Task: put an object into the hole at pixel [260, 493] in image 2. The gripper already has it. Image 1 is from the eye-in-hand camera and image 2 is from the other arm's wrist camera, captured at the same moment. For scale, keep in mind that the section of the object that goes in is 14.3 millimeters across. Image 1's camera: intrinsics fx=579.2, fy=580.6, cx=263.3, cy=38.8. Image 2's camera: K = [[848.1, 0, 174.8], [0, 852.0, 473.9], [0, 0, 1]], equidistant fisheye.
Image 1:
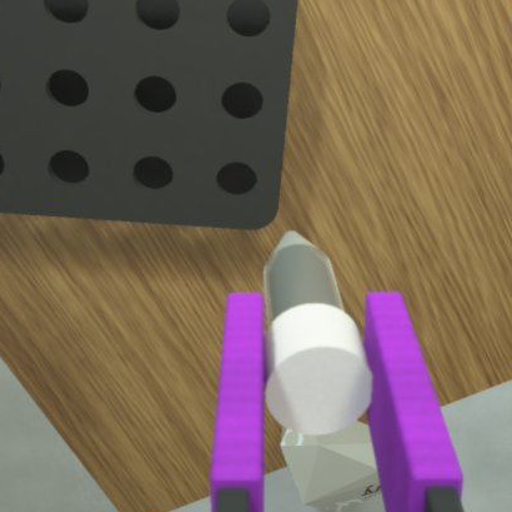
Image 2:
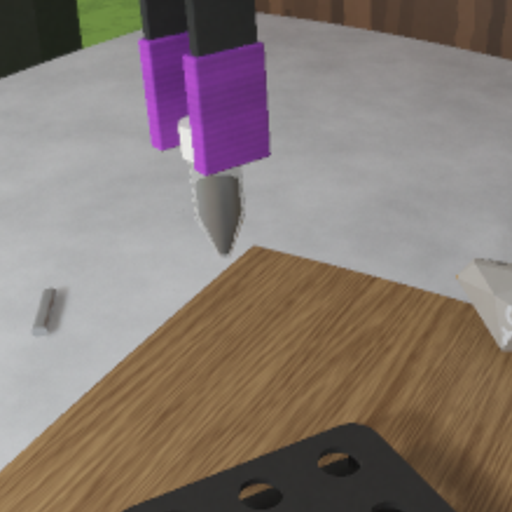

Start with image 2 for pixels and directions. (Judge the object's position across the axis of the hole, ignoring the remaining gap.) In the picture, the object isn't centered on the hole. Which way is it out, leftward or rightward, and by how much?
Leftward, 9 mm
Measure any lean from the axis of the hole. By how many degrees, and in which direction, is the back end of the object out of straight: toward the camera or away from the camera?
3°, away from the camera
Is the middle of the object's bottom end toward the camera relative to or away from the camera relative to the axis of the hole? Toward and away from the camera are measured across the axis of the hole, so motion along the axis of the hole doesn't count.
Away
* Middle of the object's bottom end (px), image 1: (291, 237)
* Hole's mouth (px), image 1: (242, 102)
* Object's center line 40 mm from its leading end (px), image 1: (318, 384)
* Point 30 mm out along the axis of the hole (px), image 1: (238, 137)
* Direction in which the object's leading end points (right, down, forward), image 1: [-0.06, -0.25, 0.96]
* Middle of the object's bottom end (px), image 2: (224, 255)
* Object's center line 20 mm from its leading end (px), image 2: (217, 191)
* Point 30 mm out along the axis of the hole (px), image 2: (260, 426)
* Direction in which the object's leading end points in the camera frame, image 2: [0.12, 0.76, 0.64]
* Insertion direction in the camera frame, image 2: [0.08, 0.73, 0.68]
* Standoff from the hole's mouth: 86 mm
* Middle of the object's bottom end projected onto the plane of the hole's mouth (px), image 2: (234, 471)
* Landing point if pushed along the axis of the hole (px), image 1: (280, 98)
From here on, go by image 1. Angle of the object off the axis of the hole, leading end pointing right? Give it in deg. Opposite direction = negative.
-4
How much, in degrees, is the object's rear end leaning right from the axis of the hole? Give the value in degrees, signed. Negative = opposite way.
4
